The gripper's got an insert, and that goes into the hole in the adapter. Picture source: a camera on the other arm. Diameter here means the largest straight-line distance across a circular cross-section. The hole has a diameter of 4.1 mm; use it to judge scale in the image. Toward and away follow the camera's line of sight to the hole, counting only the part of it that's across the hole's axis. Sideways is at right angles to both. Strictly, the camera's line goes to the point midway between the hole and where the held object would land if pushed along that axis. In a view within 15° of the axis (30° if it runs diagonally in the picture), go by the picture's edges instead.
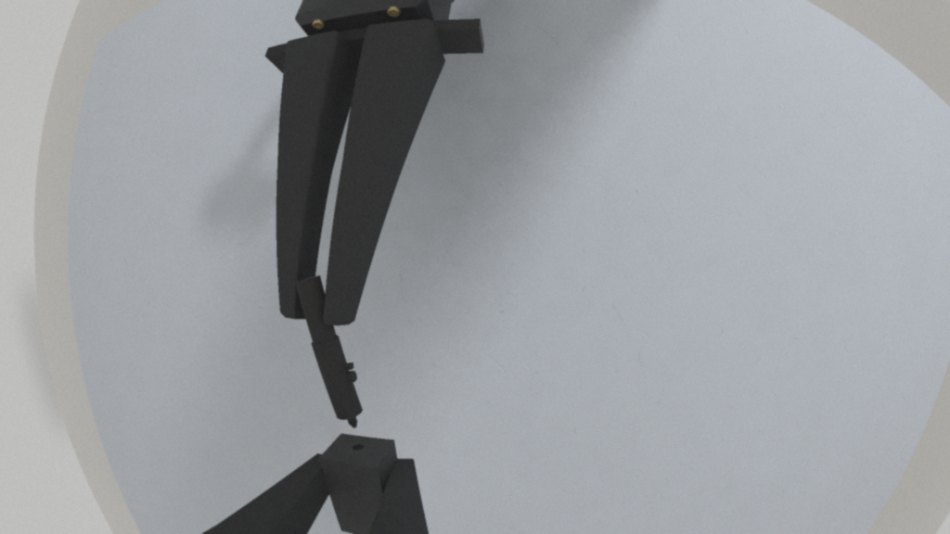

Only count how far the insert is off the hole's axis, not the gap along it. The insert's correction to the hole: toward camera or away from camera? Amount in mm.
Toward camera, 11.5 mm.
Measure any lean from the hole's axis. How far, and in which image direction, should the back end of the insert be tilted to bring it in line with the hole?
9° to the right
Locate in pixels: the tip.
x=354, y=427
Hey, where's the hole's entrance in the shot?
x=357, y=447
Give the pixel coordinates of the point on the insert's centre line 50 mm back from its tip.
x=314, y=302
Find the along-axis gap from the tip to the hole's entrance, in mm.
2.1 mm
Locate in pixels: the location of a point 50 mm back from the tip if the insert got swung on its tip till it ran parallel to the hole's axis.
x=336, y=298
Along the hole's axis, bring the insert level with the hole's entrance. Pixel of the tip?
x=355, y=431
